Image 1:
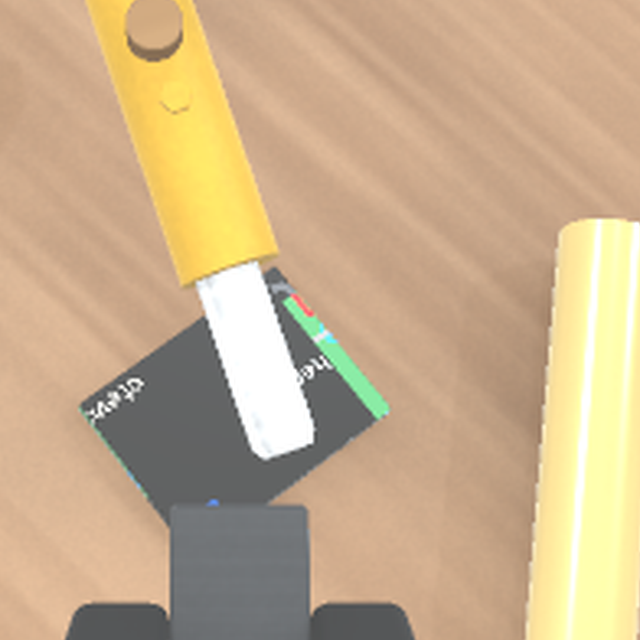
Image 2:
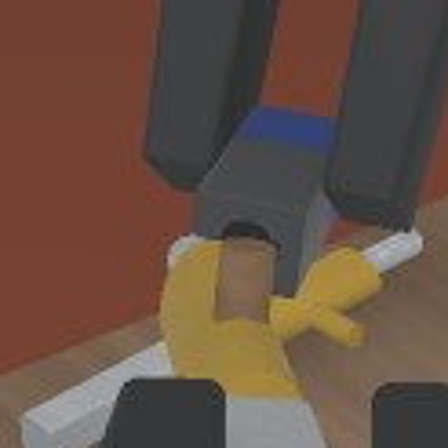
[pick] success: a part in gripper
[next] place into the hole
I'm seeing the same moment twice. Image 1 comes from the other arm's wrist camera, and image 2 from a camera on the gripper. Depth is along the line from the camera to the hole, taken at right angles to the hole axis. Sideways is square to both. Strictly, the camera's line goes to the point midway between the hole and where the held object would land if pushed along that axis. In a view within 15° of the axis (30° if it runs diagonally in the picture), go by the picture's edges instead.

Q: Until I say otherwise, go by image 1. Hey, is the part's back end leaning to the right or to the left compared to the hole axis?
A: Left
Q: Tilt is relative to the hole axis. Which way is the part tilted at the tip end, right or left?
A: Right
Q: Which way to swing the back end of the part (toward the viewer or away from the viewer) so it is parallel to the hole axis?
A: Away
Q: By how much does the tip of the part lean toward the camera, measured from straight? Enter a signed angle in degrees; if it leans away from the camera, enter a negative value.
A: -8°
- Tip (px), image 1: (291, 450)
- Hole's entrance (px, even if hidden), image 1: (239, 509)
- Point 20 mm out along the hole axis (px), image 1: (238, 241)
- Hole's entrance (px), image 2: (245, 245)
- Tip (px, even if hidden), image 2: (190, 255)
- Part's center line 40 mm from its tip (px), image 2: (248, 424)
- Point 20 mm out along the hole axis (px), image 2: (191, 338)
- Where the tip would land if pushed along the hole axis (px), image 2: (202, 237)
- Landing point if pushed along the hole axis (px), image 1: (292, 509)
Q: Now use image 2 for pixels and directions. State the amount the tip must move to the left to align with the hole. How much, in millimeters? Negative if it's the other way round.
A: -3.6
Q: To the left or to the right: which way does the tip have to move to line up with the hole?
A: Right
